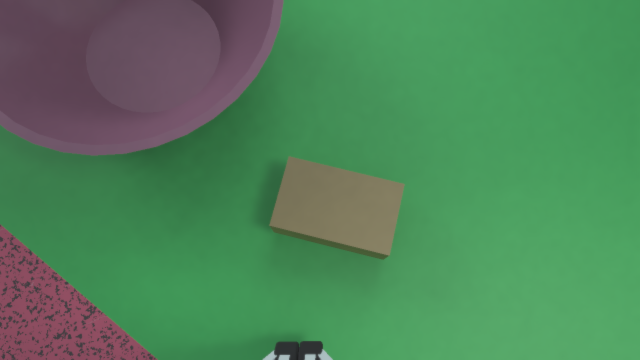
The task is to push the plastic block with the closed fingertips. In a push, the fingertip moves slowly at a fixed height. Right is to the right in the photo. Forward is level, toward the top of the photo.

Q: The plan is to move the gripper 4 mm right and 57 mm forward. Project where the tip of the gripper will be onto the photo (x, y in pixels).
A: (311, 195)

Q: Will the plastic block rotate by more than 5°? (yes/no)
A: yes
